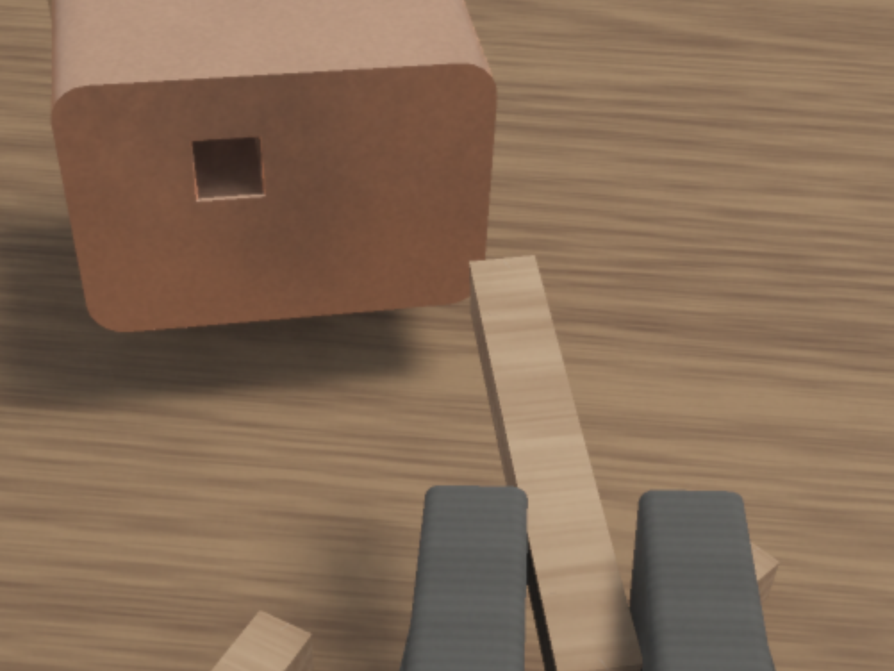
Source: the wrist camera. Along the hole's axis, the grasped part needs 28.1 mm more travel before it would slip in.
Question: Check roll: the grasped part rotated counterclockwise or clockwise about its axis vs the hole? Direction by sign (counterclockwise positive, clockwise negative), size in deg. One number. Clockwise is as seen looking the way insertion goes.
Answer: 4
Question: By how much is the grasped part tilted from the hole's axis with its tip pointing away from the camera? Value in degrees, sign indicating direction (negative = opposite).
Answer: 1
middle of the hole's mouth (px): [228, 169]
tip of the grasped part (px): [501, 282]
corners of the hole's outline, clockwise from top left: [191, 142], [260, 137], [264, 195], [198, 199]
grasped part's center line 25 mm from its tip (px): [539, 443]
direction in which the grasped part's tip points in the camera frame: [-0.12, -0.74, 0.66]
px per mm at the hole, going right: 8.3
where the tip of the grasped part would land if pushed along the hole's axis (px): [454, 139]
